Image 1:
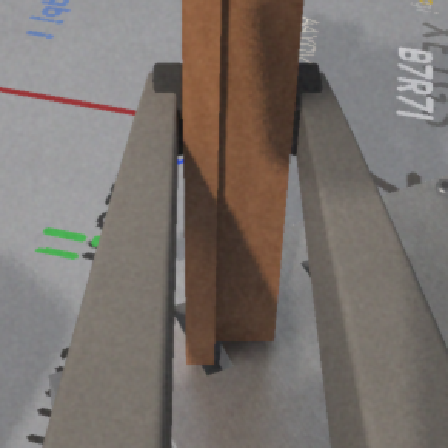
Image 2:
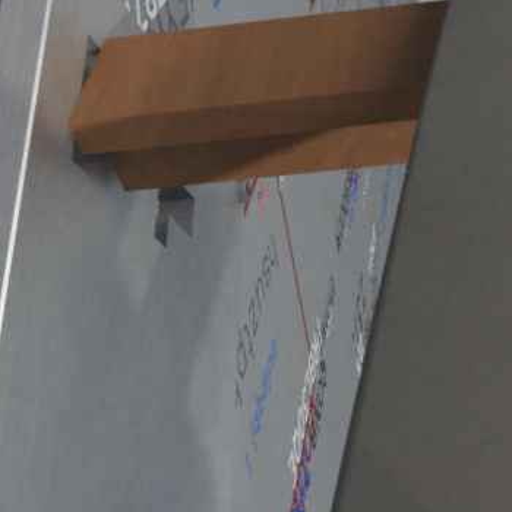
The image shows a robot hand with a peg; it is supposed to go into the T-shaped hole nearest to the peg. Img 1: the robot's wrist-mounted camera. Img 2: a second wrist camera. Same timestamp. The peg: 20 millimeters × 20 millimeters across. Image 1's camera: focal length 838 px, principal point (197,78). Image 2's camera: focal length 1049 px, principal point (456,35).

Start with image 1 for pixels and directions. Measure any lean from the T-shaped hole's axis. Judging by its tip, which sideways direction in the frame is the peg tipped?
Right

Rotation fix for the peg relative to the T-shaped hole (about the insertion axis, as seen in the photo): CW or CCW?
CCW

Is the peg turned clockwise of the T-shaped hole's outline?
Yes.

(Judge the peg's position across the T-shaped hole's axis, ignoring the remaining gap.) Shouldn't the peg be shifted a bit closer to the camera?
No

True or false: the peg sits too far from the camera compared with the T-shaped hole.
False

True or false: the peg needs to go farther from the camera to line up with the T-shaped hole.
True
